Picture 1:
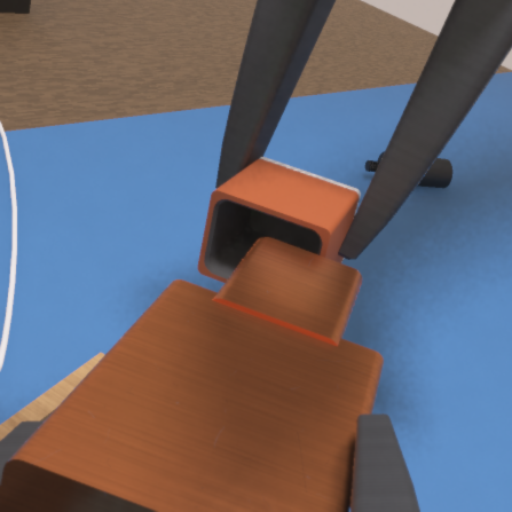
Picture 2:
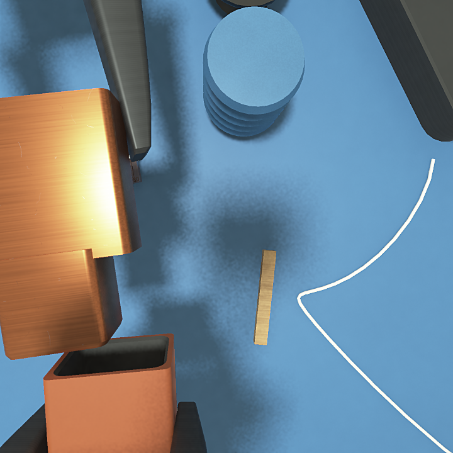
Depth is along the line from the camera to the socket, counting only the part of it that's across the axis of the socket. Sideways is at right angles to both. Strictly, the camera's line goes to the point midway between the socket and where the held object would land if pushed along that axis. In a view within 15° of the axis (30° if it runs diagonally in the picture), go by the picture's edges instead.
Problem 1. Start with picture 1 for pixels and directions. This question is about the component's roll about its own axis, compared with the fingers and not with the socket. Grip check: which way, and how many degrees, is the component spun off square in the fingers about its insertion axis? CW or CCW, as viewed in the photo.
CW 19°

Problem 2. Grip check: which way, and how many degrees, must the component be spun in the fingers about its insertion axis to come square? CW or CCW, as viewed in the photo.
CCW 19°

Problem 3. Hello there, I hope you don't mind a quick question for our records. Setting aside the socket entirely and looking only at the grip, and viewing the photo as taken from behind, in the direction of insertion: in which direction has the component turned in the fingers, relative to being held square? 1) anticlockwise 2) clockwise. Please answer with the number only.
2

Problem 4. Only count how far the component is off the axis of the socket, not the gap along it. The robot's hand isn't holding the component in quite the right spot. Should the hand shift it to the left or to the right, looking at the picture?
It should shift it to the left.

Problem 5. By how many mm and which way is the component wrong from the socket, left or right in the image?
14.7 mm right

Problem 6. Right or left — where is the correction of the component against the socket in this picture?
Left

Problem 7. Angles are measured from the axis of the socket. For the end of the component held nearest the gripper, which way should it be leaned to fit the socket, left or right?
left

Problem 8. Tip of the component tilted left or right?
Left

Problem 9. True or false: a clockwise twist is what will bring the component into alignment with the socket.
False

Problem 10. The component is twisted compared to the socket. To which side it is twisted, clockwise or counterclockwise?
Clockwise
